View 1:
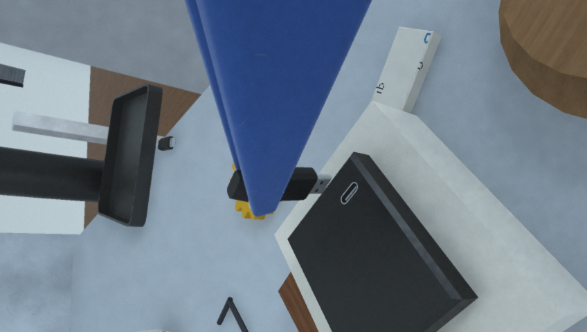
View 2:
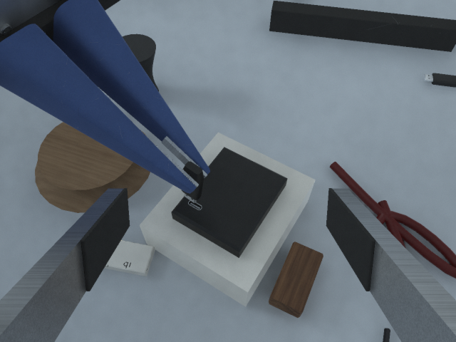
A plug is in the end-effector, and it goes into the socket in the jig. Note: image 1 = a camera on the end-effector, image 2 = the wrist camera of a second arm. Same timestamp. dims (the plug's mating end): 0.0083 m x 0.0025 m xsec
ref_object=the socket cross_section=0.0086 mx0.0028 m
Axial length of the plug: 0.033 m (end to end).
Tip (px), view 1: x=325, y=183
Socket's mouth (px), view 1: x=349, y=193
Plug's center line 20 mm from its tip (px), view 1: x=273, y=184
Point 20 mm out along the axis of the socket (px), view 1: x=304, y=187
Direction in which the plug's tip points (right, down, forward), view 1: [0.83, 0.02, 0.56]
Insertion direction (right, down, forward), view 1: [0.78, 0.13, 0.62]
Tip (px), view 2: x=190, y=198
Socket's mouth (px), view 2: x=195, y=205
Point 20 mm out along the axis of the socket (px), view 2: x=192, y=187
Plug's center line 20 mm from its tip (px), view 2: x=192, y=180
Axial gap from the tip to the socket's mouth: 10 mm
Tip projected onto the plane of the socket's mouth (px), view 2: x=191, y=207
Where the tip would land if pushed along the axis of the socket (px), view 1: x=347, y=186
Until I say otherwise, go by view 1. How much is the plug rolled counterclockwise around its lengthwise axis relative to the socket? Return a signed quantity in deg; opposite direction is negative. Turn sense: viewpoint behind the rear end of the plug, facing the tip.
-2
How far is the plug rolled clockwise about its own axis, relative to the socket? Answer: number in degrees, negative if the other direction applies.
2
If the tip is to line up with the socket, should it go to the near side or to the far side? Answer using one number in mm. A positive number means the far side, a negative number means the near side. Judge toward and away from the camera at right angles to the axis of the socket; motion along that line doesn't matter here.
-1
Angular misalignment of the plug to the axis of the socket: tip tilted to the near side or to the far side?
Near side
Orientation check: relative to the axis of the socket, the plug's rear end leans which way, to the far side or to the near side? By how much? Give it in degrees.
4° to the far side
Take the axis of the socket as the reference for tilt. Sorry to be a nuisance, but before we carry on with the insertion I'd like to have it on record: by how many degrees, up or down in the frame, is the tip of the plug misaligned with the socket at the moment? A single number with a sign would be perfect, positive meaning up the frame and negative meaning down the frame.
+7°
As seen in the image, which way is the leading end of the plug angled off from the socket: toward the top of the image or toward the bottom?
top
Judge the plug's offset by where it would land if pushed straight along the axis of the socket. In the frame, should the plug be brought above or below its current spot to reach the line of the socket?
Below
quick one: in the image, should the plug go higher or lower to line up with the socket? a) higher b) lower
b
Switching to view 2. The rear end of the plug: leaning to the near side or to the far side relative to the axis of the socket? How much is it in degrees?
4° to the near side
